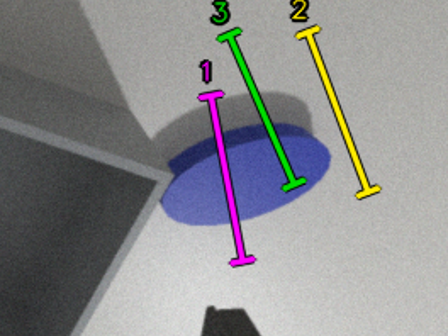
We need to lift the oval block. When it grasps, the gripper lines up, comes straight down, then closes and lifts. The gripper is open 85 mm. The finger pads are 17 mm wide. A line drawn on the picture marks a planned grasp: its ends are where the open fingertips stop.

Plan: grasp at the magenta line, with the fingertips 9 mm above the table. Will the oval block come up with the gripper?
Yes
